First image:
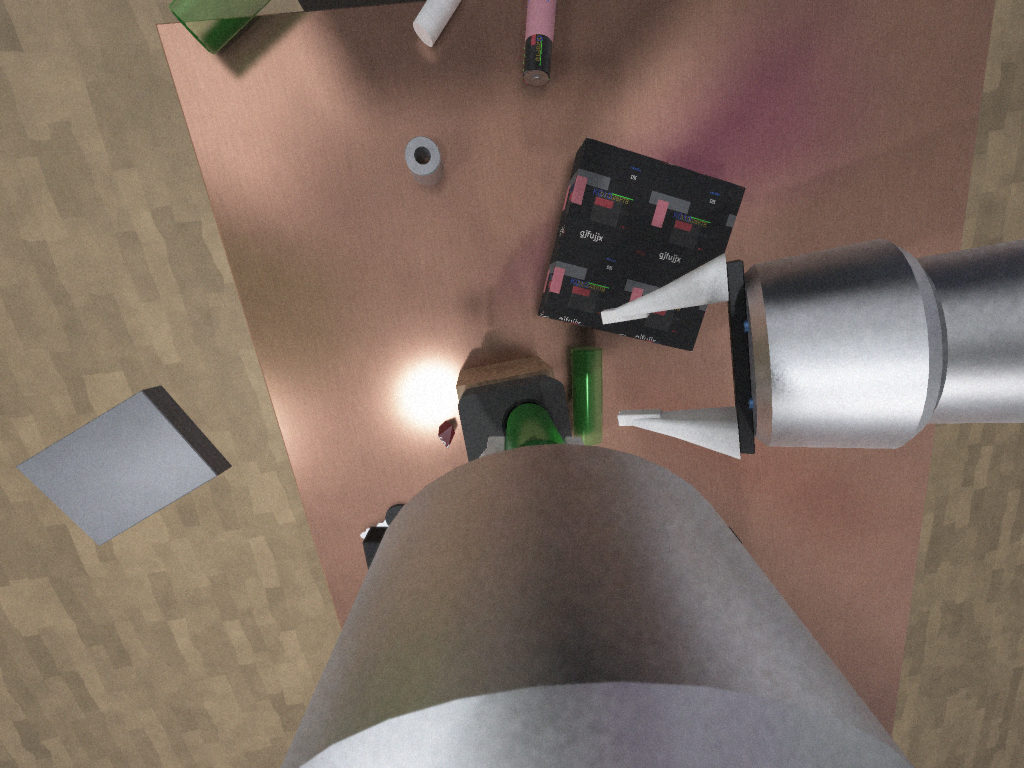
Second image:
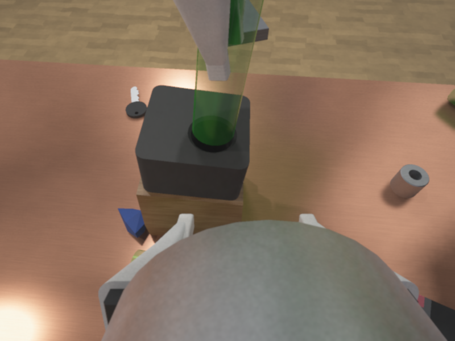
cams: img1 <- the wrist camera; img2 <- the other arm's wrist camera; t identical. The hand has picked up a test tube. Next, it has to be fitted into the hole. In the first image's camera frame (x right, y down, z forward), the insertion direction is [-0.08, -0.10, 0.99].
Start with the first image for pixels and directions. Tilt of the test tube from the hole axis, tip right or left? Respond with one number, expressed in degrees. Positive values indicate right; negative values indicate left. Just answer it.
4

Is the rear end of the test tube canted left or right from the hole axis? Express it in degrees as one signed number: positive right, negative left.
-4
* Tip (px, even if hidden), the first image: [529, 425]
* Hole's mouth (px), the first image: [528, 424]
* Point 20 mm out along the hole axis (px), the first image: [533, 433]
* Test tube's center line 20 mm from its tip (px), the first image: [531, 433]
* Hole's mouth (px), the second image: [212, 133]
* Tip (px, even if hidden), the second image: [213, 131]
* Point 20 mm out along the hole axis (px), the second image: [215, 108]
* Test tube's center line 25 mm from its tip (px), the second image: [218, 95]
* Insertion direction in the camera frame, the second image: [-0.12, 0.55, 0.83]
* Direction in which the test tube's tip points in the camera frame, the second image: [-0.14, 0.61, 0.78]
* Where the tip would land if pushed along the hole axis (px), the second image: [212, 134]
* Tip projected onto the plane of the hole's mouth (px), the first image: [528, 424]

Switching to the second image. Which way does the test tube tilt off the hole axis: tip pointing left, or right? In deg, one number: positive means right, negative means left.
-1
